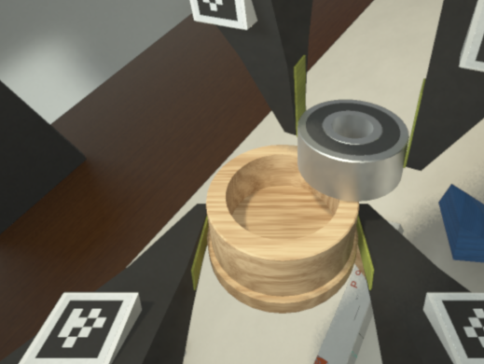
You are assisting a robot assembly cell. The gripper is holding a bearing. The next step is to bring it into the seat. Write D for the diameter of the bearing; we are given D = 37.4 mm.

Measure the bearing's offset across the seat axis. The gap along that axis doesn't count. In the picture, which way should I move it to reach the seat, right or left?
left
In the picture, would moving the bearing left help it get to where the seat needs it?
Yes
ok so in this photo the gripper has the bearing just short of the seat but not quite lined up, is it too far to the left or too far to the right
too far to the right
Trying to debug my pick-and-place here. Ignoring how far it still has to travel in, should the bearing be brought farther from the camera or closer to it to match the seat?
Closer
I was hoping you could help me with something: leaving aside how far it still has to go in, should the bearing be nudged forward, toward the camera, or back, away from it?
forward
